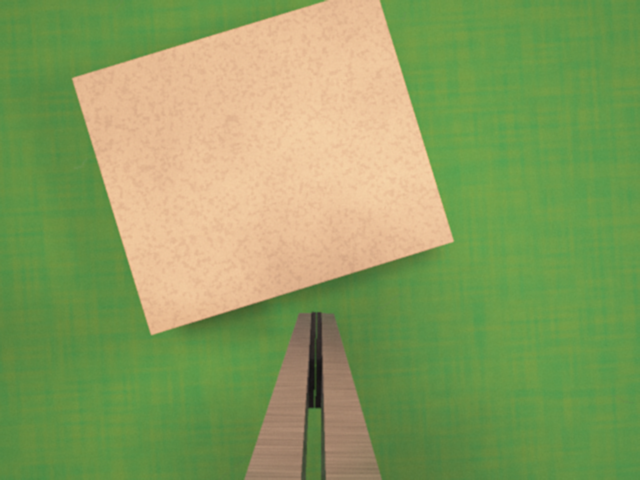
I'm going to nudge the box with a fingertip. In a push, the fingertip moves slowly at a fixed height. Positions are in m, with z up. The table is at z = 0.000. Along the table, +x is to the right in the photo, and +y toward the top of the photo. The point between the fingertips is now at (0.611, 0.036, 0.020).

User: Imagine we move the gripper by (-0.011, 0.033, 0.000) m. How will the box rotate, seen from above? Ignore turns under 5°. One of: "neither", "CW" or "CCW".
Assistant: neither
